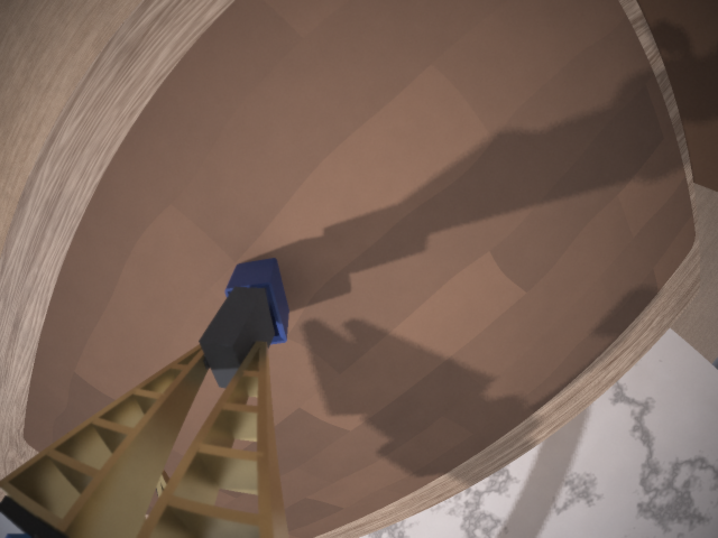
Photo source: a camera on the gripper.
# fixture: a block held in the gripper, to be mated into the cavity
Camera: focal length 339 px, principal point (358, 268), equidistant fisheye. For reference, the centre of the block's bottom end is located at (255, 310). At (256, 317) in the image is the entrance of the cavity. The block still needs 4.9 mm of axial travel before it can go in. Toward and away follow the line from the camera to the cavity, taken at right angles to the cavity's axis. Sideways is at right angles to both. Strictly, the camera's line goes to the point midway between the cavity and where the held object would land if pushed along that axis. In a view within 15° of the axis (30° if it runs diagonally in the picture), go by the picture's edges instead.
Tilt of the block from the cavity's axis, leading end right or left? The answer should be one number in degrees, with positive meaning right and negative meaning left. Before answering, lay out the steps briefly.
Leading end at (255, 310)
30 mm back along its center line: (230, 357)
If it were straight, that would be at (245, 352)
The difference has a component of 13.8 px left
At about 2.52 px/mm, that's 13.8 / 2.52 = 5.5 mm
Its rear end leans asin(5.5 / 30) = 11° that way, so its leading end points right
Answer: 11
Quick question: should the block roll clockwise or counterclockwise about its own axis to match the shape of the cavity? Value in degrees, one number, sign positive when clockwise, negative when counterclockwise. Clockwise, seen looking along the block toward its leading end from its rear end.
-5
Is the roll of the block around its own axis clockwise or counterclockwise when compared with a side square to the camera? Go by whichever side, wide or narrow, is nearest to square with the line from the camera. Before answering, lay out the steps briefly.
Across its leading end, its midline runs from (241, 309) to (270, 311)
Square to the camera, that would run from (241, 302) to (269, 318)
So it's rolled about 33° counterclockwise
Answer: counterclockwise
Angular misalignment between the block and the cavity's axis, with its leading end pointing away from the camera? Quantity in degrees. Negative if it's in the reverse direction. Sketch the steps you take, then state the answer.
If it were straight, the block would be seen about 34° from end-on
It's seen about 45° from end-on
Its rear end leans 45 - 34 = 11° farther from the camera, so its leading end points closer to the camera
Answer: -11
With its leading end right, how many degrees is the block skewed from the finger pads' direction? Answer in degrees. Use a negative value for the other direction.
4
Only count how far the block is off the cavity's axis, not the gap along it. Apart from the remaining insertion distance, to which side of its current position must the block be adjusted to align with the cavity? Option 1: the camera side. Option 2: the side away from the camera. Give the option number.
2
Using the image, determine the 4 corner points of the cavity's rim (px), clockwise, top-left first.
(232, 294), (265, 289), (279, 338), (248, 342)
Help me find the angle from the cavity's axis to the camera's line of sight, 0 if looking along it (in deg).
35
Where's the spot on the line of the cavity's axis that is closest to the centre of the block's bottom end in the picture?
(255, 322)
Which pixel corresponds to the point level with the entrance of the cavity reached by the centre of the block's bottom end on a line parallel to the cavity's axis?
(256, 305)
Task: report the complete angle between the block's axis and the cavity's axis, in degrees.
15
